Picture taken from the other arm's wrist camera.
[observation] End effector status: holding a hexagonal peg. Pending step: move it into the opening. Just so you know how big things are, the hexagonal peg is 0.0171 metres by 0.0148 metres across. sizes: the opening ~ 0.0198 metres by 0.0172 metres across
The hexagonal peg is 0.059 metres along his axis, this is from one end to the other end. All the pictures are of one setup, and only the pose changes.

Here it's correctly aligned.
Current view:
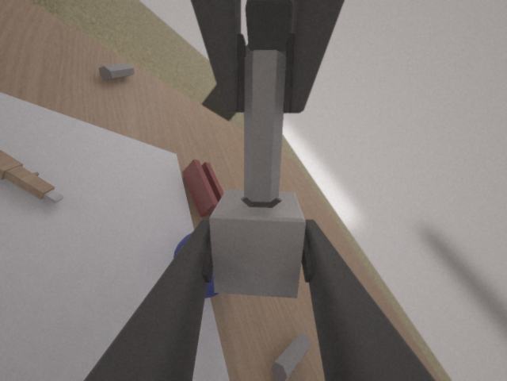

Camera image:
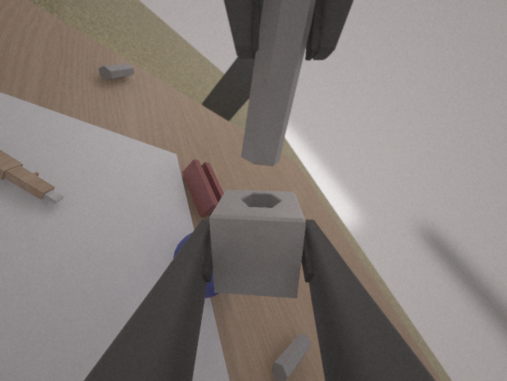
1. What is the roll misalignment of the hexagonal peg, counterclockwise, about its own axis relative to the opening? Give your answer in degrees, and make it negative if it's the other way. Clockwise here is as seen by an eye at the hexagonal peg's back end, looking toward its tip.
13
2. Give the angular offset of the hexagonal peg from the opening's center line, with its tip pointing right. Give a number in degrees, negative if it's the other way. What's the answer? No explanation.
-9
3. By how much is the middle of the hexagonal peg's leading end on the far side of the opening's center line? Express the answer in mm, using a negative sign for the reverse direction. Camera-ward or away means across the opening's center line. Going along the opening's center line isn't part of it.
-5.8
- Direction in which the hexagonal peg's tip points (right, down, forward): [-0.17, 0.90, 0.40]
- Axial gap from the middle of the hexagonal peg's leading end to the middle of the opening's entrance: 20.8 mm

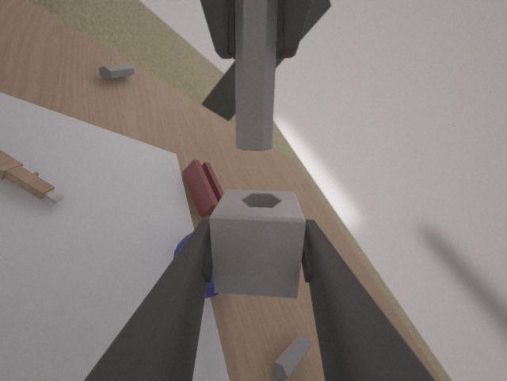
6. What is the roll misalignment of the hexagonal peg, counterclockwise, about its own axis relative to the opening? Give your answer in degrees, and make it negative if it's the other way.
0
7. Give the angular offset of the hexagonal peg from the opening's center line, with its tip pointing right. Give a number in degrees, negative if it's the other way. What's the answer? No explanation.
0
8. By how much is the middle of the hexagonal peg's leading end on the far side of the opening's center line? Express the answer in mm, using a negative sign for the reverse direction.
3.9
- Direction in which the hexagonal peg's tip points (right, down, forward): [-0.02, 0.95, 0.30]
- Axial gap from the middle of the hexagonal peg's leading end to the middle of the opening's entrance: 24.0 mm

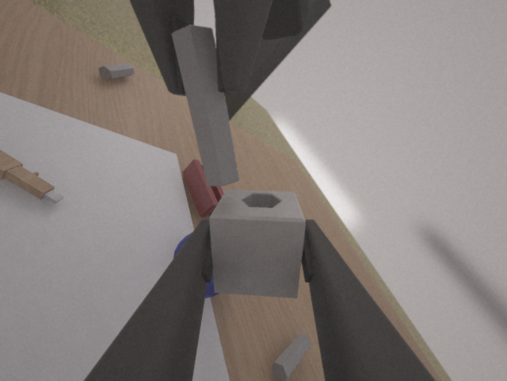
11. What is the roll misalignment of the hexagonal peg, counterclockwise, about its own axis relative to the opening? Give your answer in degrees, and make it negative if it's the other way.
-20
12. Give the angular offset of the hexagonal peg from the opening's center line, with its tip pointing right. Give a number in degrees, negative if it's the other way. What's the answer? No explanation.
9
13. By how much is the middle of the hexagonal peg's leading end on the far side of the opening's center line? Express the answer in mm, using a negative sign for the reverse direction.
1.4
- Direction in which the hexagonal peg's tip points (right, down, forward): [0.14, 0.94, 0.31]
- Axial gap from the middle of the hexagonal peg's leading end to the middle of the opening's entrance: 9.1 mm

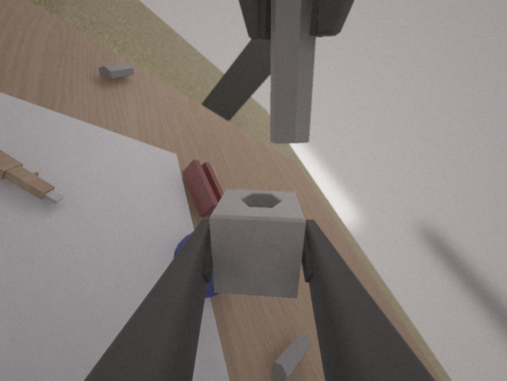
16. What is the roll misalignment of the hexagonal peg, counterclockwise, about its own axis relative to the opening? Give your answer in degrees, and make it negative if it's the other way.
-20
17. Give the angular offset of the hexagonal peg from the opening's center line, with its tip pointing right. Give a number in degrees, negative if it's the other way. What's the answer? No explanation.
2
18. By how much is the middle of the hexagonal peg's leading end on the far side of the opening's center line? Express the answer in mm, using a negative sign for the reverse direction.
-2.4
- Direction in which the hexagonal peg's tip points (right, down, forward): [0.01, 0.96, 0.29]
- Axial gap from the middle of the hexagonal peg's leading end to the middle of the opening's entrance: 28.1 mm

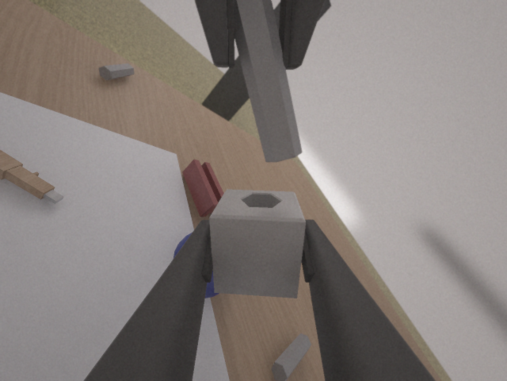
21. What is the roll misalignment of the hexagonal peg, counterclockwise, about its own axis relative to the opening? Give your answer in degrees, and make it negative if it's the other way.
0
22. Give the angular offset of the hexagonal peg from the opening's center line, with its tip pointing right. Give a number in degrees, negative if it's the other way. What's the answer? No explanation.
16
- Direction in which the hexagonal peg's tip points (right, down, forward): [0.26, 0.94, 0.24]
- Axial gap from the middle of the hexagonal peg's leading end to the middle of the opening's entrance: 20.8 mm

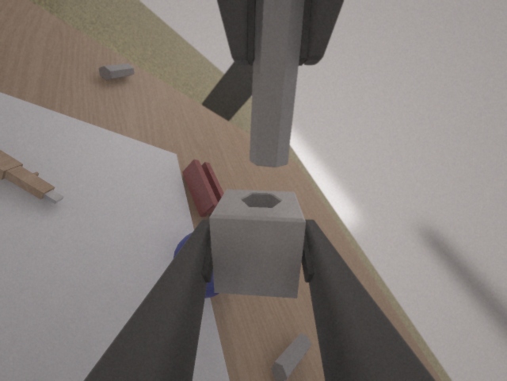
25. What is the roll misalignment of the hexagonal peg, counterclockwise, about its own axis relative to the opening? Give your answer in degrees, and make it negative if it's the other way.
-8
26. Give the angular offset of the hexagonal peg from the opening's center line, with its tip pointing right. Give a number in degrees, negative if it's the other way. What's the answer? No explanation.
-2
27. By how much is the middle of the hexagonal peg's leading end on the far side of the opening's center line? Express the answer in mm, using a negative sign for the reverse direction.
-4.5
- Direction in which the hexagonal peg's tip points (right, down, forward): [-0.05, 0.94, 0.33]
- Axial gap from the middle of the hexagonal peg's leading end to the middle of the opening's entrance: 19.2 mm

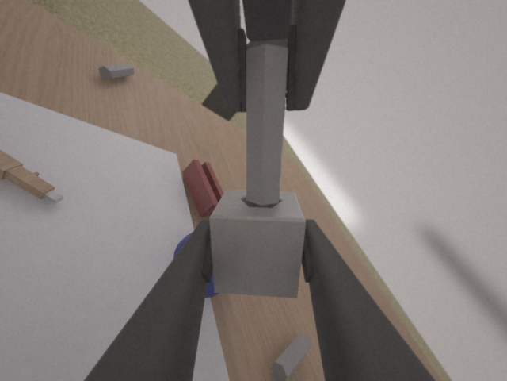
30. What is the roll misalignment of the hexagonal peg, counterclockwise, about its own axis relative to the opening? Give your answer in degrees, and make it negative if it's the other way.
24
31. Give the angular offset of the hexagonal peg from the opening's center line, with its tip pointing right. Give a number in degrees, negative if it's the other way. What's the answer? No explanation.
0
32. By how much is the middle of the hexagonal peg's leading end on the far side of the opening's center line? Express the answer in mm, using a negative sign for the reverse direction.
-3.7
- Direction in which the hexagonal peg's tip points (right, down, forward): [-0.02, 0.95, 0.33]
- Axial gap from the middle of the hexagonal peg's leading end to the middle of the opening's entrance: 1.9 mm
